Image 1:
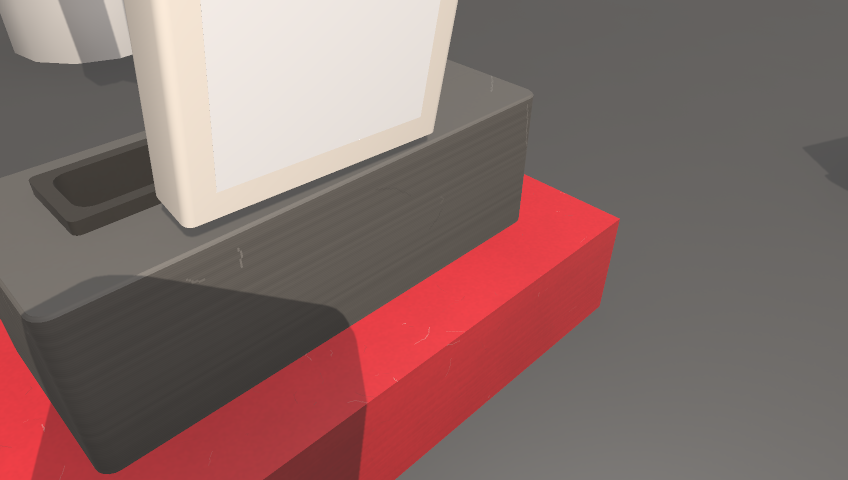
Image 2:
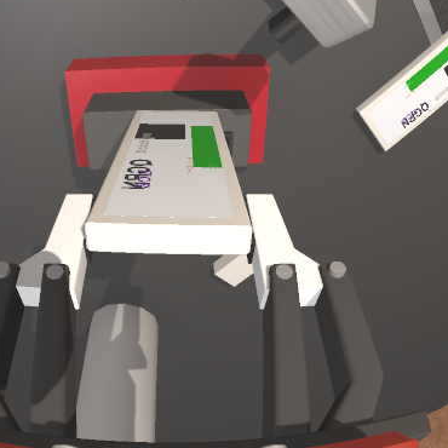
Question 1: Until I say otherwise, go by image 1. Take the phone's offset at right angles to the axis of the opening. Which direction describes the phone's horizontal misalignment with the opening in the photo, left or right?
Right
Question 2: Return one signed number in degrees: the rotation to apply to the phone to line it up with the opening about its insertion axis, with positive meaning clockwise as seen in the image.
-2
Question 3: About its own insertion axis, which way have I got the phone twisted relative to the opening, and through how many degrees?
Clockwise, through 2 degrees.
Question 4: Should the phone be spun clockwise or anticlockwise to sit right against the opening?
anticlockwise
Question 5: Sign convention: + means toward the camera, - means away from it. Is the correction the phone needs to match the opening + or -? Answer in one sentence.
The correction is -.
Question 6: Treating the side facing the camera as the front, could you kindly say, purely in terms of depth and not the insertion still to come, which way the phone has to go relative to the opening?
Toward the back
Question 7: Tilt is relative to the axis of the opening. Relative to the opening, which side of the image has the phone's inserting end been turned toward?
Left
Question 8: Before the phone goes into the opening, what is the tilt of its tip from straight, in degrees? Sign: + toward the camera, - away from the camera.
-8°
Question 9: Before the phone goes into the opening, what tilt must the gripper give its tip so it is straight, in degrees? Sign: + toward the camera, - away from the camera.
+8°
